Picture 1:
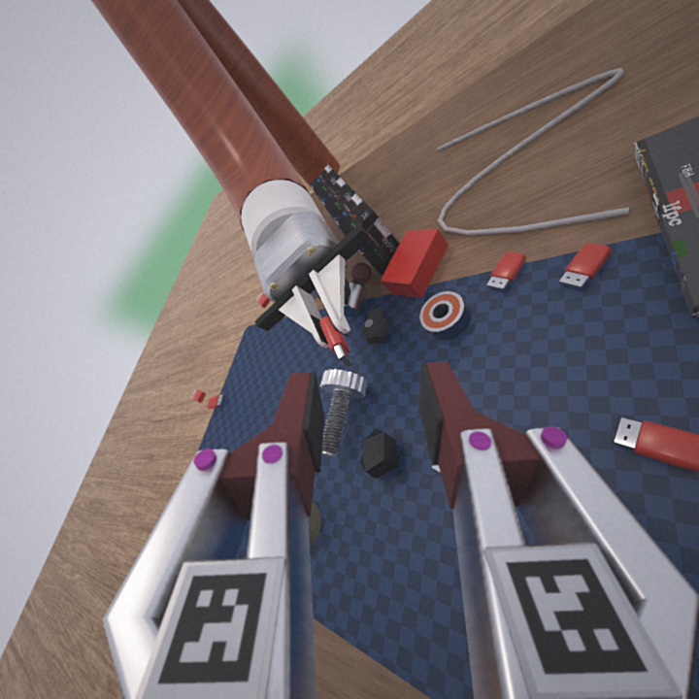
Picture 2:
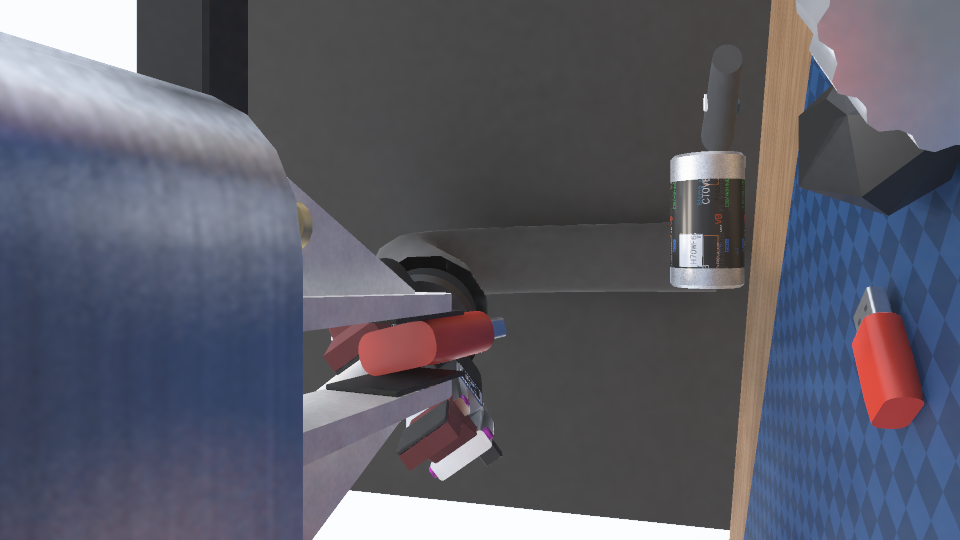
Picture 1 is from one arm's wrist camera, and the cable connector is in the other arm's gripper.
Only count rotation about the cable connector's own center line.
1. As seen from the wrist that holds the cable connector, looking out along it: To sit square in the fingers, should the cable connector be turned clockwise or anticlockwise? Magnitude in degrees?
clockwise, 14 degrees
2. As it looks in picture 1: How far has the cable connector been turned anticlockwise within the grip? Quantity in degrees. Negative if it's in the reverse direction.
-14
